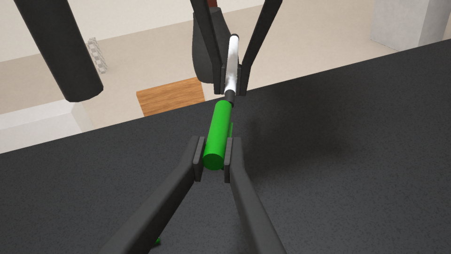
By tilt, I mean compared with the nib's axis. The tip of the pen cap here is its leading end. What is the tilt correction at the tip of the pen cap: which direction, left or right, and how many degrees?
Left, 2°

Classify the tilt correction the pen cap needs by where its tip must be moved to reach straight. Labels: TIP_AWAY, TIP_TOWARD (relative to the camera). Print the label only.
TIP_TOWARD

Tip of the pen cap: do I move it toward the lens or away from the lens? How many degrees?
Toward the lens, 7°

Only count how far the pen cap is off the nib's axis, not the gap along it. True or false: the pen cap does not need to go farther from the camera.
False

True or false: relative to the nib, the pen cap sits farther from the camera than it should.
False

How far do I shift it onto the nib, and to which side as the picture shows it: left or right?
3.2 mm to the right

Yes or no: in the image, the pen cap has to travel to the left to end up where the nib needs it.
No

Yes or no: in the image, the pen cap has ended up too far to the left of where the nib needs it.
Yes
